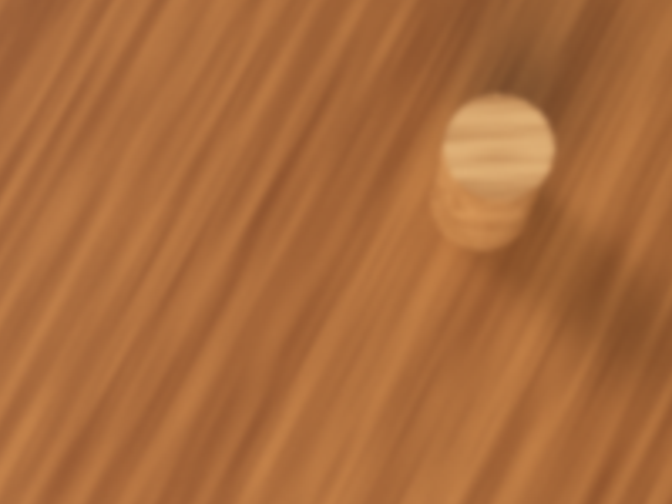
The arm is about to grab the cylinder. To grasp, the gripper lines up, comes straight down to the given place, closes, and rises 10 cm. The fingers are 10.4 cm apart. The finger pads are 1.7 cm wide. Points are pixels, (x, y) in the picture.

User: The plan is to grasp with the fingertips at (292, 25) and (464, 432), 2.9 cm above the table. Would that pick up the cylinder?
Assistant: No
